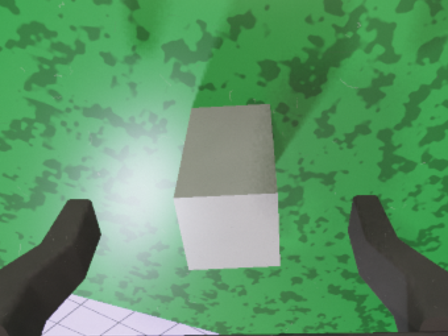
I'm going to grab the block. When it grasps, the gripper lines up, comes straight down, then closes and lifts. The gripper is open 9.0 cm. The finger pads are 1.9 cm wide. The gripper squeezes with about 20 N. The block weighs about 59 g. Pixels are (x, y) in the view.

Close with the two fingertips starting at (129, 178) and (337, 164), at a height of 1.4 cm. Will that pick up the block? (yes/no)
yes
